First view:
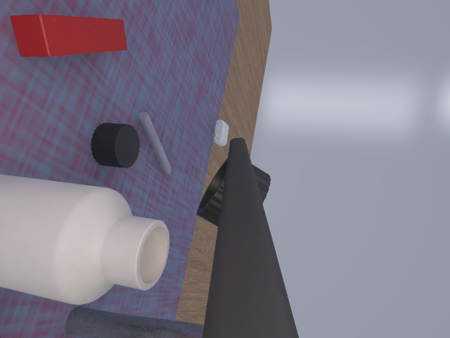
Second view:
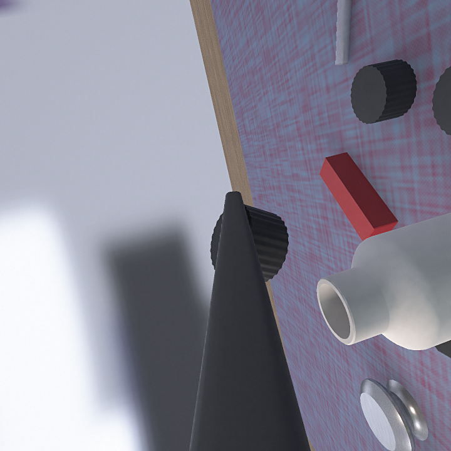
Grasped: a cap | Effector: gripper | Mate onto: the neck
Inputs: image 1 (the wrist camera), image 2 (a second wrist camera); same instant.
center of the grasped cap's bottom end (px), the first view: [215, 183]
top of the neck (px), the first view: [154, 254]
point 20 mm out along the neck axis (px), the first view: [208, 264]
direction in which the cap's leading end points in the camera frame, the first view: [-0.84, -0.51, -0.16]
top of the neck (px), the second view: [333, 310]
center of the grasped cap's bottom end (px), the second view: [264, 247]
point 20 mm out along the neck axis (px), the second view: [281, 328]
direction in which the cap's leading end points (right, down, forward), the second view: [0.84, 0.22, 0.50]
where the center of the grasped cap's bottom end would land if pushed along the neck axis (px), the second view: [286, 241]
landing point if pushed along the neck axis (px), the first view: [192, 180]
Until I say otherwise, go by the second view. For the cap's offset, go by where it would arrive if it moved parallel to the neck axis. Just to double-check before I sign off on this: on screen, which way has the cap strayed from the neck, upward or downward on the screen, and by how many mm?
Upward, 31.2 mm
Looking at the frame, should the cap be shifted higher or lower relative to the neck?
Lower
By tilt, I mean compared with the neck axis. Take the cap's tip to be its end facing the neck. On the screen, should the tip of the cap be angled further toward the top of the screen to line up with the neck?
Yes
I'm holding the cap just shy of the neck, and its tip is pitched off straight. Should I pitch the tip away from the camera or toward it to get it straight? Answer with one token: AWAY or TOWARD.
TOWARD
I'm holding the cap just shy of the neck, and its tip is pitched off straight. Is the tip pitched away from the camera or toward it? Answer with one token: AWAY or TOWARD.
AWAY
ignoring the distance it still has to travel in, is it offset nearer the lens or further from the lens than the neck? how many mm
further from the lens, 23.2 mm
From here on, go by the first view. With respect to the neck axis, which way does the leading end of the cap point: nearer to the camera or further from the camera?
nearer
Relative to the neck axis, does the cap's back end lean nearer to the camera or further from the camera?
further
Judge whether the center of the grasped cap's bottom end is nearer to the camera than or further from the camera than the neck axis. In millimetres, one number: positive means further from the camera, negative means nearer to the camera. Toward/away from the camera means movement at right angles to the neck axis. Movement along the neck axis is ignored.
24.5
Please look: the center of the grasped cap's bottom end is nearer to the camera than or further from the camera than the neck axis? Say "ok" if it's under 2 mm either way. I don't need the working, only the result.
further
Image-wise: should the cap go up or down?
Down
